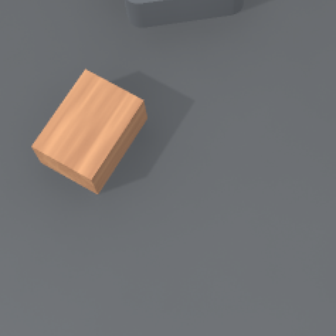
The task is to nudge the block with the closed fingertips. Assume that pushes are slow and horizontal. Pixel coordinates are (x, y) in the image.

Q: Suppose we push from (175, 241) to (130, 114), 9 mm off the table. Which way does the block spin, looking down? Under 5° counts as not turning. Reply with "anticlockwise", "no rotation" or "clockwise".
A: anticlockwise

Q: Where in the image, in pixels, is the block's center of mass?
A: (91, 131)

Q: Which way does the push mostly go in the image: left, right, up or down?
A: up
